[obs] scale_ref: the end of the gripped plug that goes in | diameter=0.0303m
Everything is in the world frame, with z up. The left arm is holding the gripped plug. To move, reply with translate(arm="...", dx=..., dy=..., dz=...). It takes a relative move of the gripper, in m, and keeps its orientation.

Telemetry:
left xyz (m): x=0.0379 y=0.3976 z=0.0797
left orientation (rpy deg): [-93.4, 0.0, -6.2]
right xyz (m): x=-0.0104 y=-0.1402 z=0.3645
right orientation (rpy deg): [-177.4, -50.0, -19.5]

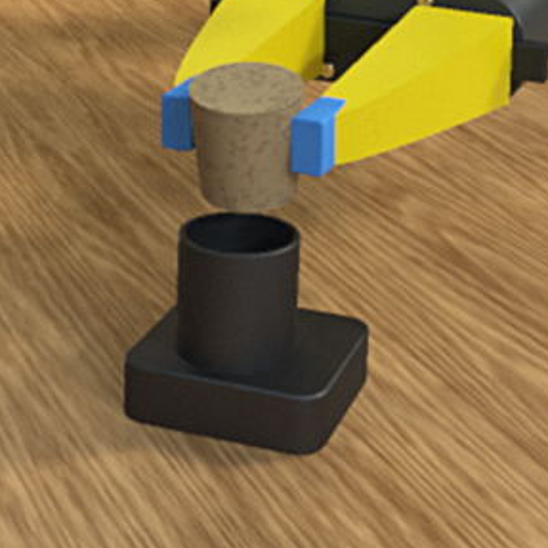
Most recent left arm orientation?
[-93.4, 0.0, -6.2]
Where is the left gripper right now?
x=0.0379 y=0.3976 z=0.0797
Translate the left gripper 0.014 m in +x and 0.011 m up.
translate(arm="left", dx=0.0140, dy=0.0000, dz=0.0110)
